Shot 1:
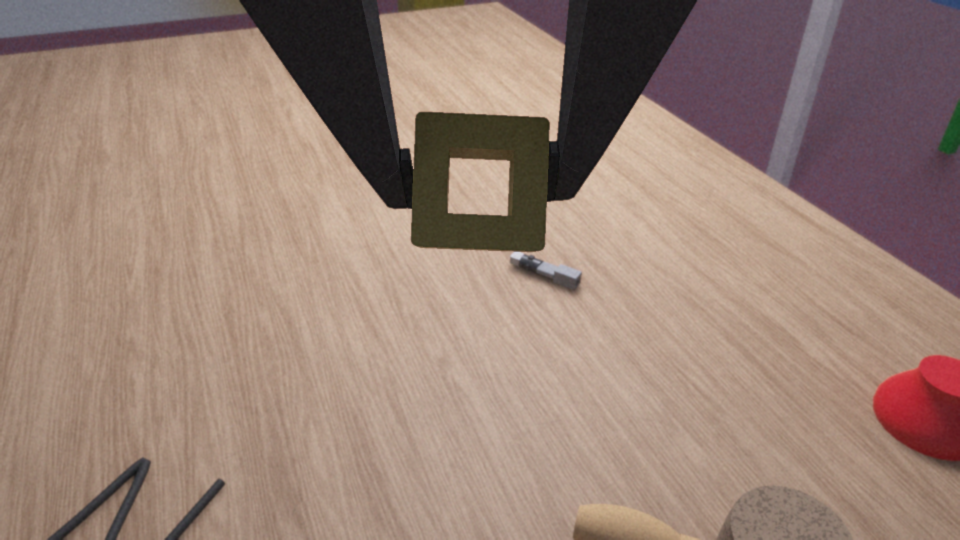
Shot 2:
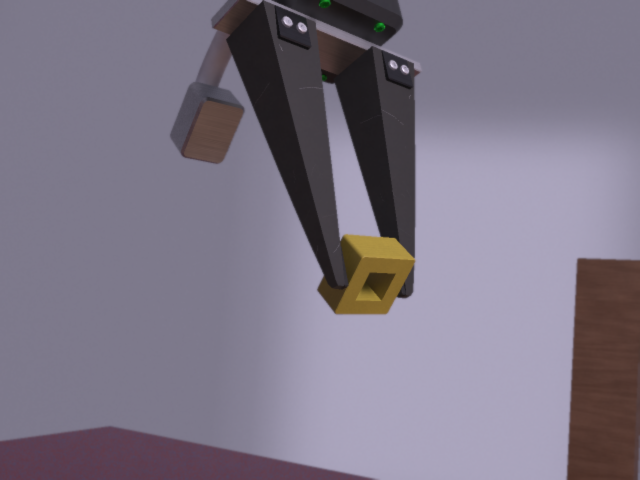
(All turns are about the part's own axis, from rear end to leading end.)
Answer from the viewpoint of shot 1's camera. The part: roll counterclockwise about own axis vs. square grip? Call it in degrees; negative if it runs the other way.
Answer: -5
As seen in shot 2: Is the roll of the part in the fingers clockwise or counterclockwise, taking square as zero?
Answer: counterclockwise
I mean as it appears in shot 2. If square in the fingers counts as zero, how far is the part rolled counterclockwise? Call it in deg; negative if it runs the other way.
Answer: +5
